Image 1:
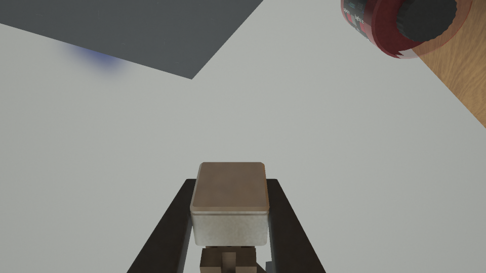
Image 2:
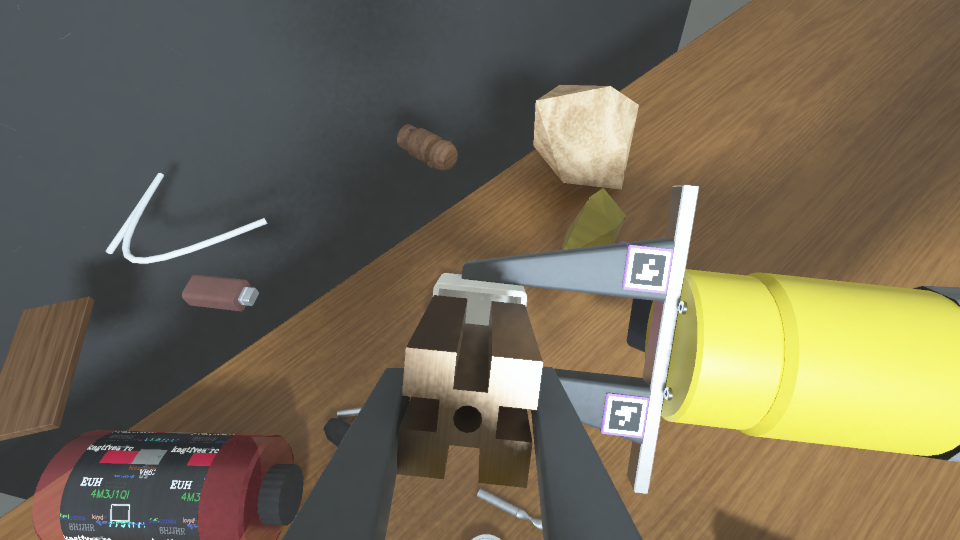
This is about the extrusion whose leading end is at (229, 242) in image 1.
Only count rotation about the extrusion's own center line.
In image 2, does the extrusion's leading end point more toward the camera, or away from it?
Away
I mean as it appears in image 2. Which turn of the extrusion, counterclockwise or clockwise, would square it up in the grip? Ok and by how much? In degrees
7° counterclockwise
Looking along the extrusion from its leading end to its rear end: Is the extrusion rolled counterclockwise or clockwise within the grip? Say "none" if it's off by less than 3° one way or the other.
Counterclockwise
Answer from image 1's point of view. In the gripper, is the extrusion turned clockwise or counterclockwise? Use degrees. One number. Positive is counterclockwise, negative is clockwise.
7
